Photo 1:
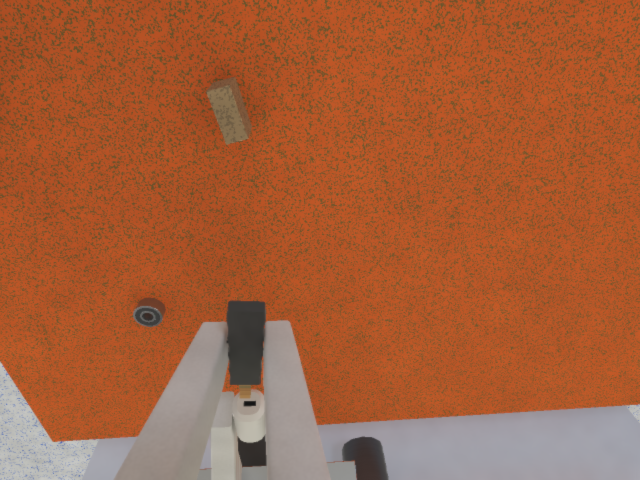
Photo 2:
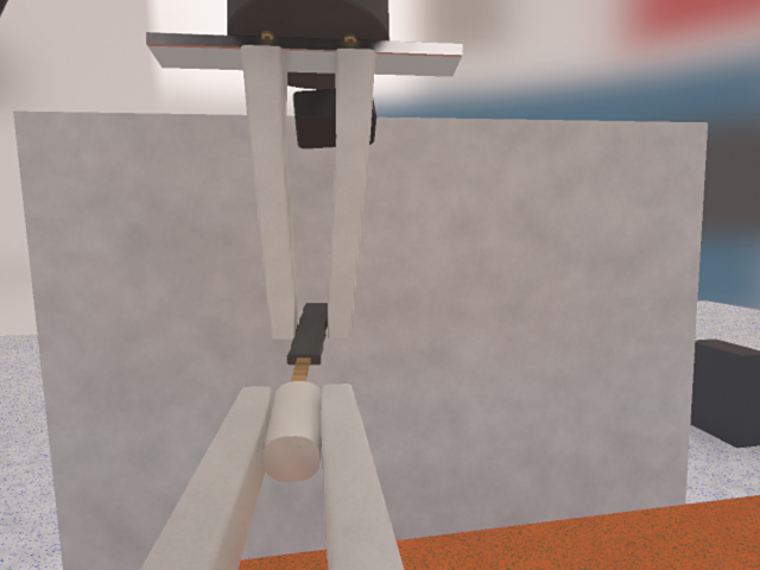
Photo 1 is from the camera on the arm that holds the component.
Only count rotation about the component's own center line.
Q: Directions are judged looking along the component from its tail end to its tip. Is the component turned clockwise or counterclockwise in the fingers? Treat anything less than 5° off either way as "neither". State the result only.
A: neither
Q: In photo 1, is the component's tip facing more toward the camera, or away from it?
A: Away
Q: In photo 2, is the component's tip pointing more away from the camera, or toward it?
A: Toward
